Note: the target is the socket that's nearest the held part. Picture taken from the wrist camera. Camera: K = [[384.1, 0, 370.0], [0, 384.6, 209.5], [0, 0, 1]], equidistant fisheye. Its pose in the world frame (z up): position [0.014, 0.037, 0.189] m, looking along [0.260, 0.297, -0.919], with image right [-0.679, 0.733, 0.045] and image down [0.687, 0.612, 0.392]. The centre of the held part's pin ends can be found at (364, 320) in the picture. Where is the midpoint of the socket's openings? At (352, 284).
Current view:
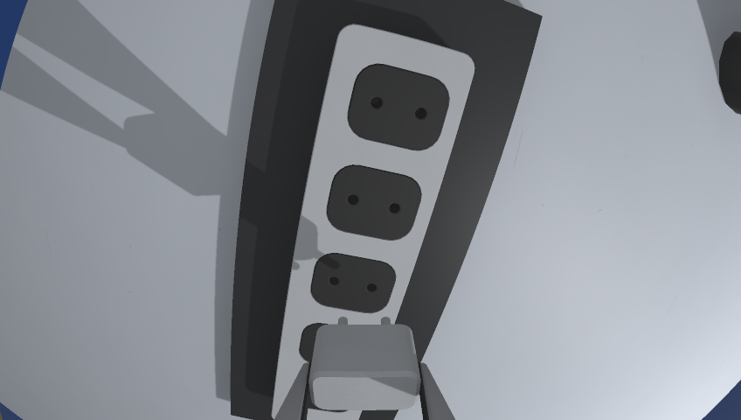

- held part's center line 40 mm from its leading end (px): (364, 382)
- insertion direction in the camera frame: [-0.05, -0.39, 0.92]
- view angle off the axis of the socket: 34°
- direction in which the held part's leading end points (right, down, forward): [-0.02, -0.33, 0.95]
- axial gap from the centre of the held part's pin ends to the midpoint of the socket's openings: 22 mm
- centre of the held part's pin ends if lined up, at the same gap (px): (353, 313)
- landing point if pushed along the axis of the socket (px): (362, 291)

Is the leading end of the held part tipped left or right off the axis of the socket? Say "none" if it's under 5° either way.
none

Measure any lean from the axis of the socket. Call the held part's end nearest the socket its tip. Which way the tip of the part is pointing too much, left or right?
It points too much to the right.

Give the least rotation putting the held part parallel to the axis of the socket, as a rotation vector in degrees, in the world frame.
[-4, 2, 0]

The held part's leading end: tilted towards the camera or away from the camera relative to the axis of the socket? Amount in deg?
away, 4°

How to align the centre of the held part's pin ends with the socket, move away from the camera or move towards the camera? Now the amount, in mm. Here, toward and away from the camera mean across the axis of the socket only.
towards, 4 mm

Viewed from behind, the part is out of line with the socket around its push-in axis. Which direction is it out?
Counterclockwise

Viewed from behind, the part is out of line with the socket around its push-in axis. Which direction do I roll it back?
Clockwise

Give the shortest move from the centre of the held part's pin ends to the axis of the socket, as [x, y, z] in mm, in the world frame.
[0.3, -6.4, 0.0]
